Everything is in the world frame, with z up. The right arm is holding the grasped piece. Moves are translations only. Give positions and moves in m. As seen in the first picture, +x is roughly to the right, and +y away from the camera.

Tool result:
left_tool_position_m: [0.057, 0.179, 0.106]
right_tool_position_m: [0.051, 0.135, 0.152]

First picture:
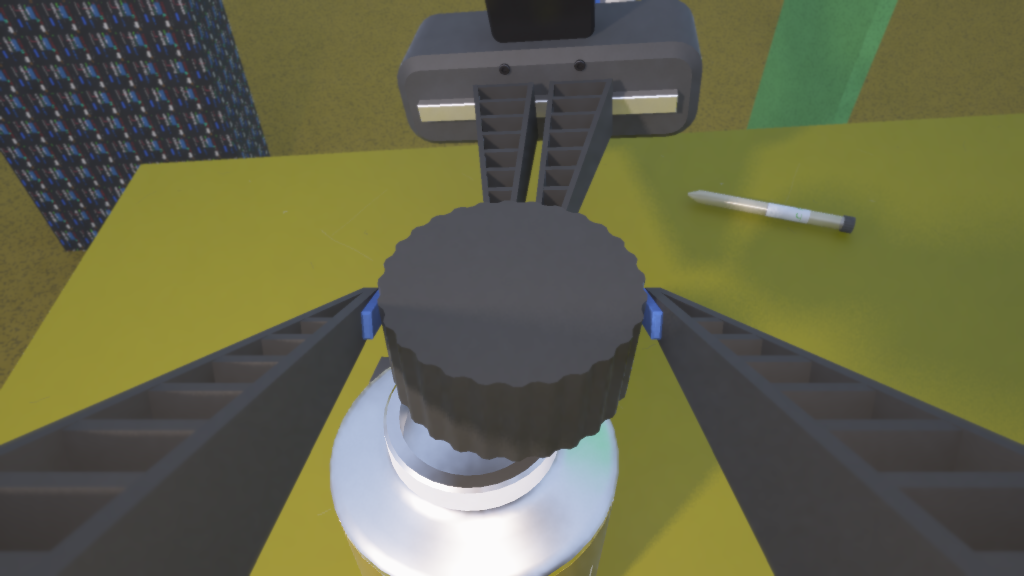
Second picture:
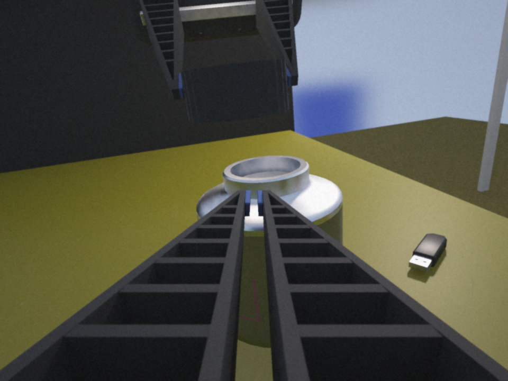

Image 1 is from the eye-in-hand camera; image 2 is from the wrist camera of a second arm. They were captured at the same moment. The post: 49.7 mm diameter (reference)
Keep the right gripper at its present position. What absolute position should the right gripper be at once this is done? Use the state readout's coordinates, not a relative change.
[0.051, 0.135, 0.152]

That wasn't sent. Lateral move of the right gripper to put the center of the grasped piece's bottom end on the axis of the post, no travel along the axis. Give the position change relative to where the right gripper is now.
[-0.010, 0.008, 0.000]
